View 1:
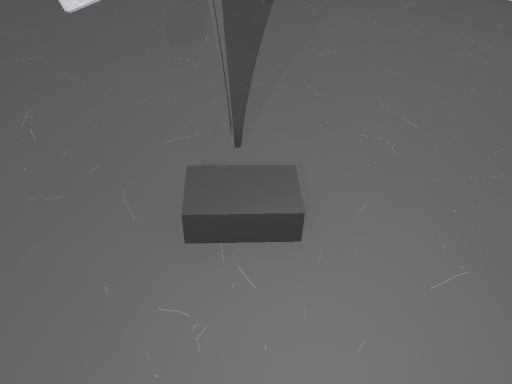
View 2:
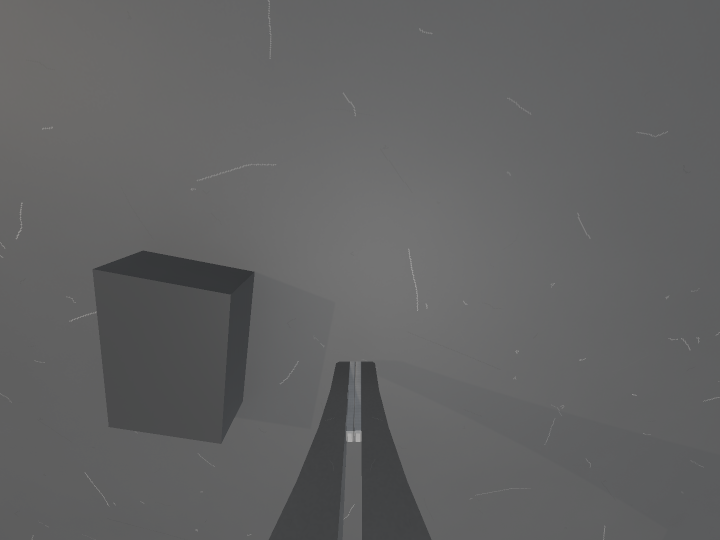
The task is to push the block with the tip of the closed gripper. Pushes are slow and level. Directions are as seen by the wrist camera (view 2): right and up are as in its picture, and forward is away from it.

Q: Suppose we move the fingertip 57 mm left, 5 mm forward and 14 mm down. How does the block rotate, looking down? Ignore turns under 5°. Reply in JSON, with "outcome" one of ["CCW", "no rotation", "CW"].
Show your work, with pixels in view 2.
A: The push goes from [355, 364] to [214, 395].
In view 2, it goes mostly left.
The center of mass is at [182, 348]. Projected to the push's height, it's at [188, 342].
The push's line passes below the center of mass.
Pushing left, below the center of mass, turns it clockwise.
Answer: {"outcome": "CW"}
